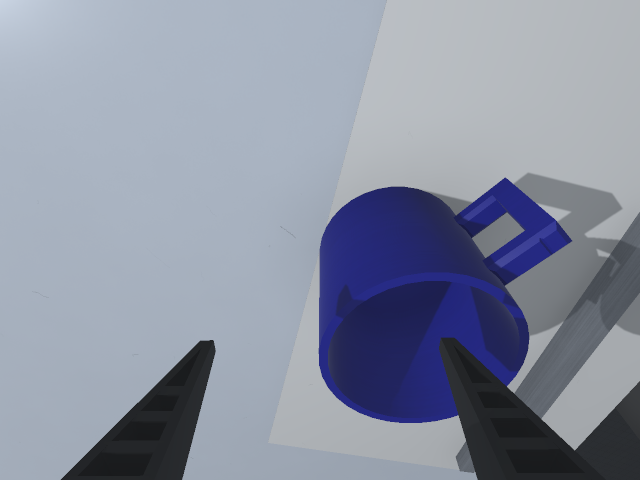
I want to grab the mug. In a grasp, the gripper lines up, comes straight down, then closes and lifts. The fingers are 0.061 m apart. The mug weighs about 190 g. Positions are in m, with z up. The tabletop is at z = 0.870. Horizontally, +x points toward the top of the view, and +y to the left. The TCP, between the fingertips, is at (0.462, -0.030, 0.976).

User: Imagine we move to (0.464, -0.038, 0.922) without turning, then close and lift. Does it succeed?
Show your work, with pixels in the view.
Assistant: Open fingertips: (267, 239) and (423, 236)
Their height above the table: 0.052 m
Way in: a finger hits the mug at (446, 271).
Answer: No
